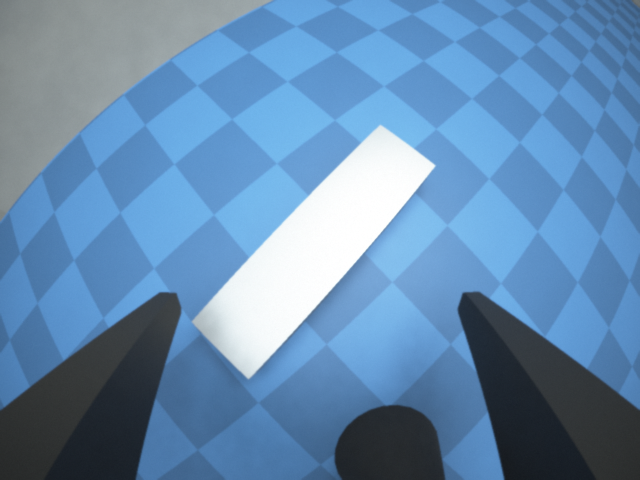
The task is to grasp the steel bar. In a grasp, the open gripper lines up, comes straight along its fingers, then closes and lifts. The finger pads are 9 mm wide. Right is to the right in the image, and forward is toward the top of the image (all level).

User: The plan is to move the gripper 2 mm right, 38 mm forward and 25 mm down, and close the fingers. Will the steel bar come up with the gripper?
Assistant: No

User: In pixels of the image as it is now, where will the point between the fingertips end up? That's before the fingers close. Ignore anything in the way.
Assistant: [323, 221]
